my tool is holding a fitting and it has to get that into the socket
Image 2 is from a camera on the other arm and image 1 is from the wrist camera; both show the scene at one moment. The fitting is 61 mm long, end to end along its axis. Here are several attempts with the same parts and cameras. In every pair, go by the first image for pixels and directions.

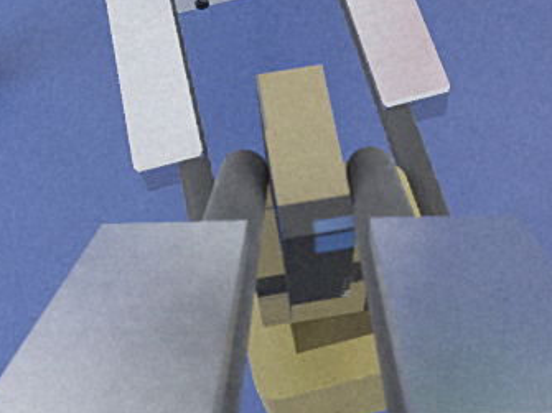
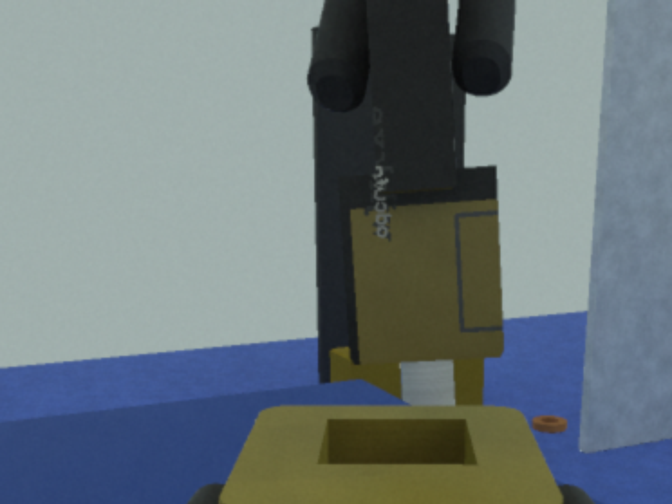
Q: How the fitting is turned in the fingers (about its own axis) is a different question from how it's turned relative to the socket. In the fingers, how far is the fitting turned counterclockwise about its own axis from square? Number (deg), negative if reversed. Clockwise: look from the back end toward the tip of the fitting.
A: 9
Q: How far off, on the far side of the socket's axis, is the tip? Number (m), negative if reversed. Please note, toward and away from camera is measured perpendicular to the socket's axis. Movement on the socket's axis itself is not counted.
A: -0.0001
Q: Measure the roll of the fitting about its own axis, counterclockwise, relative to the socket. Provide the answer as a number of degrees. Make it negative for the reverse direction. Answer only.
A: -4

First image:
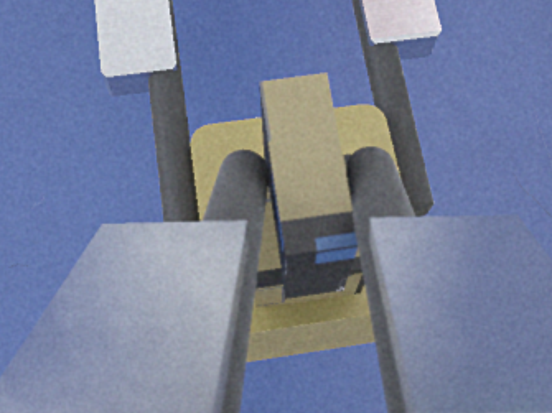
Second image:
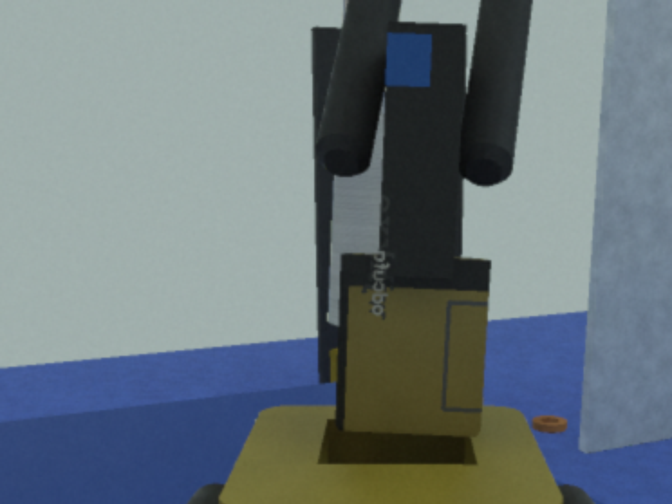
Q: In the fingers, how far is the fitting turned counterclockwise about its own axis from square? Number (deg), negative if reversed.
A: 8
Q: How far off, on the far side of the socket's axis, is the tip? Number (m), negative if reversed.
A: -0.0054
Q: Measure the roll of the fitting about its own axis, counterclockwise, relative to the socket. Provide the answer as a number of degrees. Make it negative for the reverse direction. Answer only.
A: -1

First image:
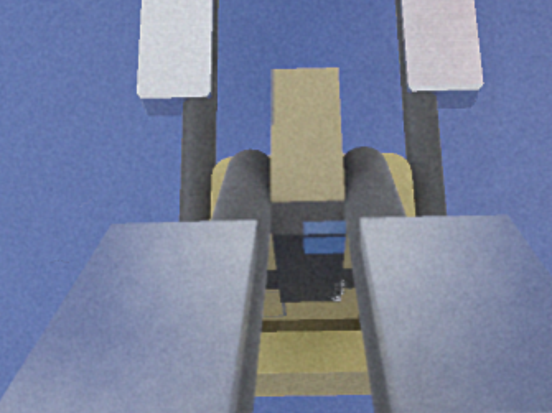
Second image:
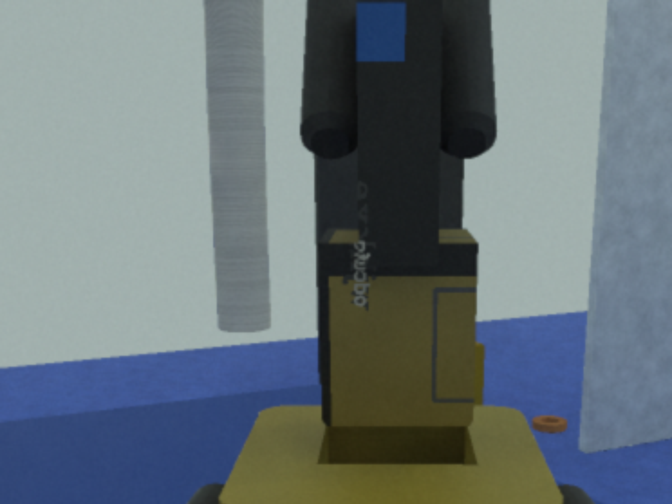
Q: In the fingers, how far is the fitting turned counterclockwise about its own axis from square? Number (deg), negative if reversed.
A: 0
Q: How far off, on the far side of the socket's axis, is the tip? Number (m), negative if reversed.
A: 0.0000
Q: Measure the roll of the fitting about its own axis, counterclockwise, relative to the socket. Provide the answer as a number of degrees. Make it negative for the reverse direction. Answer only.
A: 0

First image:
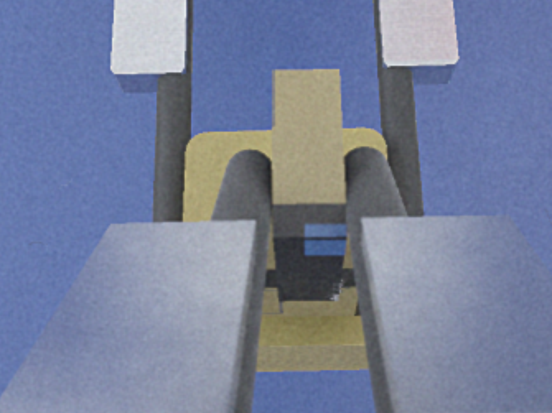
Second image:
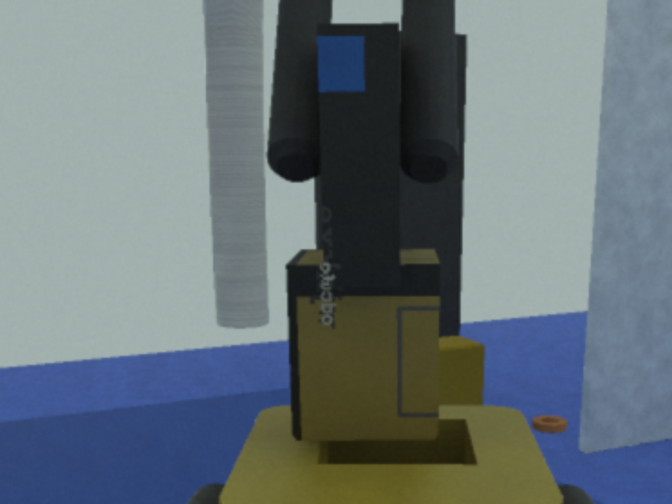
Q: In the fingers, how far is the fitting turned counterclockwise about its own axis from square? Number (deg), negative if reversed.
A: 0
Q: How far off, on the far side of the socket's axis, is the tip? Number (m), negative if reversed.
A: -0.0044
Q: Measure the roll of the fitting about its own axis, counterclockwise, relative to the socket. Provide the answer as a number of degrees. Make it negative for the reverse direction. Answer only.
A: 0
